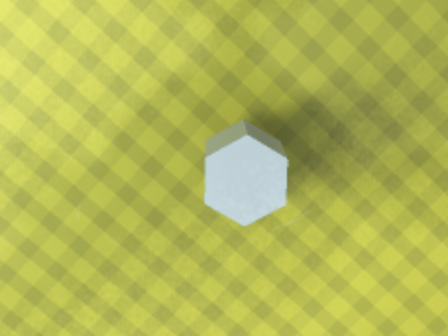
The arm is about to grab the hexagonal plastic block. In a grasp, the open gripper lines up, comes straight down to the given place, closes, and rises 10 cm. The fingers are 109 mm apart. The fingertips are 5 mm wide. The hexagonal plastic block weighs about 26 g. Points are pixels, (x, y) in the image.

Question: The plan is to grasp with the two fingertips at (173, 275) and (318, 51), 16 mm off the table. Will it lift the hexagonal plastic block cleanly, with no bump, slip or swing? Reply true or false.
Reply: true
